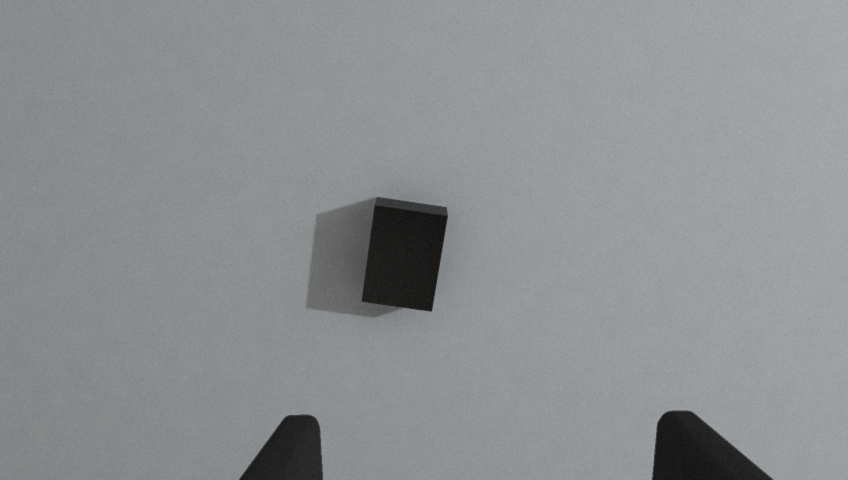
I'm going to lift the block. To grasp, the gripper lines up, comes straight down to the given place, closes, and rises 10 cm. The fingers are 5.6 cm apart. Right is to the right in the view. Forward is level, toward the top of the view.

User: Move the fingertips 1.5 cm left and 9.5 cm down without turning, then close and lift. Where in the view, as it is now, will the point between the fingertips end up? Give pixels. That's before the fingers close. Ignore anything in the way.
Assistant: (409, 274)

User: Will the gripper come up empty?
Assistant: No.
